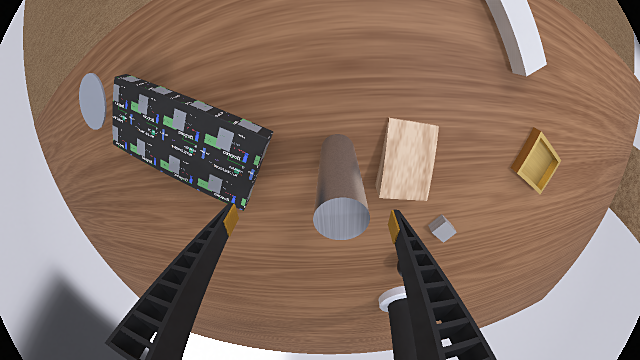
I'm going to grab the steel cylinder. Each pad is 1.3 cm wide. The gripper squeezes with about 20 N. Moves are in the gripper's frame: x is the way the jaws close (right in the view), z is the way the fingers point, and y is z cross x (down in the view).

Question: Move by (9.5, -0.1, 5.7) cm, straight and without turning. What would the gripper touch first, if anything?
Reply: The steel cylinder

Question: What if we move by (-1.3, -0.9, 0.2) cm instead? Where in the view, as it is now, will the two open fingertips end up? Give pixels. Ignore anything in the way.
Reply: (218, 197) and (372, 204)
